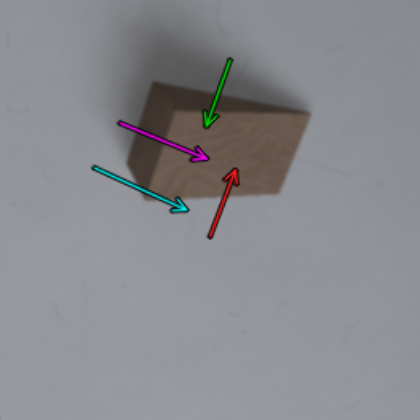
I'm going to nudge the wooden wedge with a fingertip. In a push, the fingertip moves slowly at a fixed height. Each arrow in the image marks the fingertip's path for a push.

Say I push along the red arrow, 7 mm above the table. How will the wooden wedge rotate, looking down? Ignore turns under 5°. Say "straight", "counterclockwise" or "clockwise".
counterclockwise
